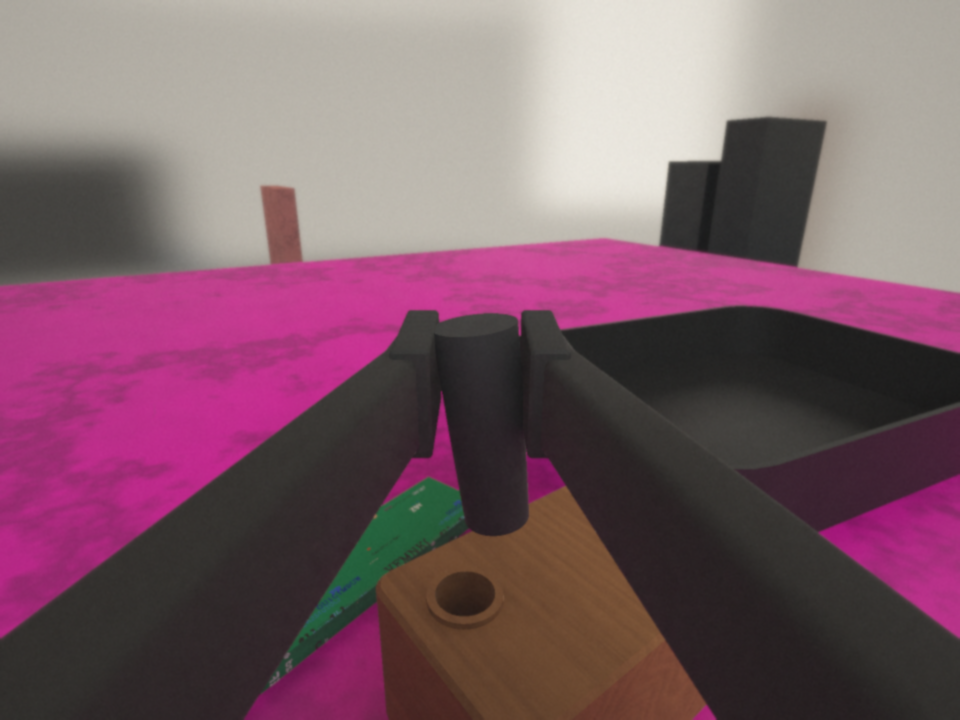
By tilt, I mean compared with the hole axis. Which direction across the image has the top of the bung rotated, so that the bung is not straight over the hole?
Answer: Left
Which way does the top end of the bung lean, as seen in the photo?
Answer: Left
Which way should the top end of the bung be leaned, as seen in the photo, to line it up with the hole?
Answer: Right
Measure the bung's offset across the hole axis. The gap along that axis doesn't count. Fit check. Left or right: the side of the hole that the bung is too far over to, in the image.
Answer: Right
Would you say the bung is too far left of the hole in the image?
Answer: No
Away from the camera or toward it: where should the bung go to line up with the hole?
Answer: Away from it
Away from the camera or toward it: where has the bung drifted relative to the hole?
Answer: Toward it
